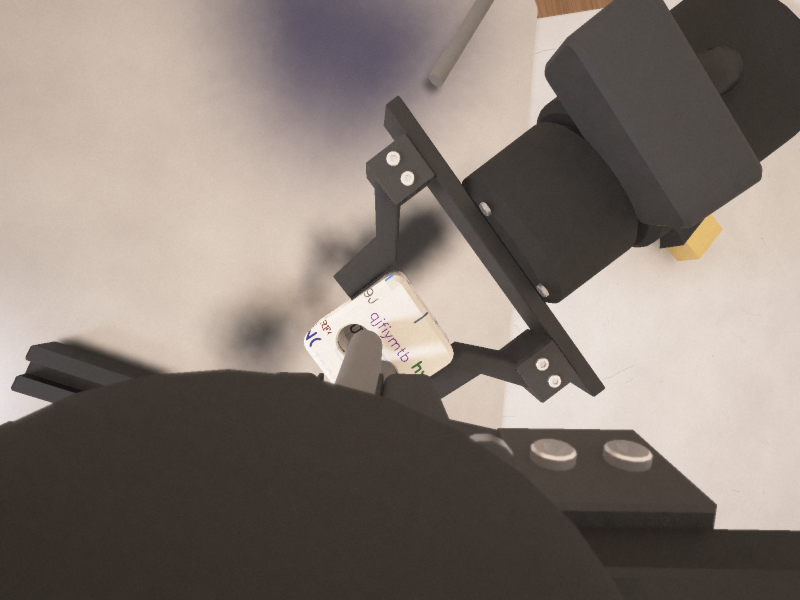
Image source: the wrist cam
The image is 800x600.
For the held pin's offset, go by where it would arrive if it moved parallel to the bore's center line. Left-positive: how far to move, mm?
4.7 mm

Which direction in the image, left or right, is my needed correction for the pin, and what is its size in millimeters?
Left, 4.7 mm

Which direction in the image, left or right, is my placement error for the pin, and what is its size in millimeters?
Right, 4.7 mm
